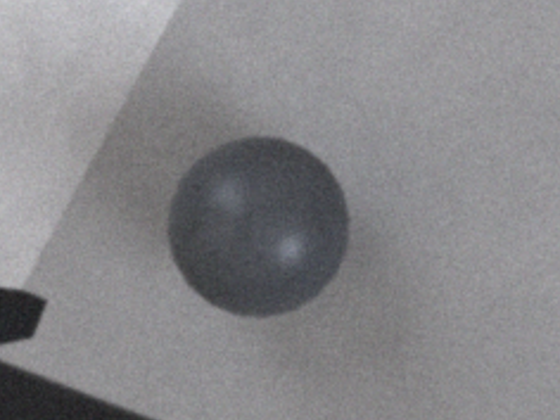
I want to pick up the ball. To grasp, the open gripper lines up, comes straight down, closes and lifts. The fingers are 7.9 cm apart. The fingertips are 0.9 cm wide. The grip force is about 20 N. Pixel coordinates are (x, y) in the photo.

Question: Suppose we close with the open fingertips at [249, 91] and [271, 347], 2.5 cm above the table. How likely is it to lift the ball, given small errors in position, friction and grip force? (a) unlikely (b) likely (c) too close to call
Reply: b
